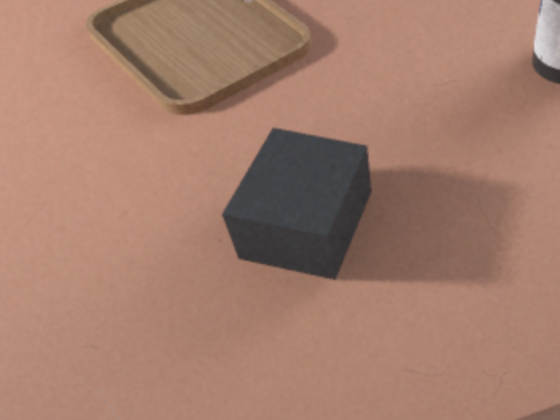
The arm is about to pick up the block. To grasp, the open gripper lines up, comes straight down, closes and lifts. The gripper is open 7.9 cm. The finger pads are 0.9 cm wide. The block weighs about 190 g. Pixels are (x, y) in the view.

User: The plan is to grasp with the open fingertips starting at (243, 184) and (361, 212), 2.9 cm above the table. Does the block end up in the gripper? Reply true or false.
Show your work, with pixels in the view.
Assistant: Way in: clear.
The fingers overlap it by 1.7 cm from their tips.
Width at the pads: 6.3 cm
Once gripped, the pads press on it head-on.
Weight: about 190 g
Center of mass: (303, 201), 0.2 cm horizontally from the middle of where it's gripped
The pads can hold that.
Answer: true
